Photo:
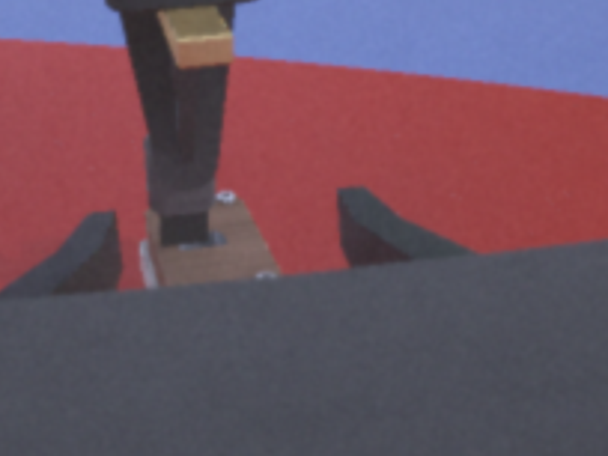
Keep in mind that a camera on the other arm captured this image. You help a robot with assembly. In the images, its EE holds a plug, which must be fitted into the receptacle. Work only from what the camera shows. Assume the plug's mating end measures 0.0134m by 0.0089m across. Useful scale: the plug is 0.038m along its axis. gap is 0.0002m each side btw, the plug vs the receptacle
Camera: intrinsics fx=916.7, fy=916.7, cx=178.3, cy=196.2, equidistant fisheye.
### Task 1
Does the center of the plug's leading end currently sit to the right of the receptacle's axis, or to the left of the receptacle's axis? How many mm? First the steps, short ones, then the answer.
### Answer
Tip at (183, 236), receptacle at (201, 240)
Gap along the axis ≈ 2.2 mm
Pushed straight in, it lands at (184, 242)
Its miss has a component of 18.0 px left
Scale that way ≈ 3.45 px/mm
Offset = 18.0 / 3.45 = 5.2 mm
Answer: Left, 5.2 mm

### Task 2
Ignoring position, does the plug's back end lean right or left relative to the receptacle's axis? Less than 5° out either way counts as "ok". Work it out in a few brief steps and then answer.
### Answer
Tip at (183, 236)
10 mm back along its center line: (182, 207)
If it were straight, that would be at (181, 205)
The difference has a component of 0.7 px right
At about 3.54 px/mm, that's 0.7 / 3.54 = 0.2 mm
Its back end leans asin(0.2 / 10) = 1° that way, so its tip points left
Answer: ok
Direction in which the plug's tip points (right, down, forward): [0.04, 0.83, 0.55]
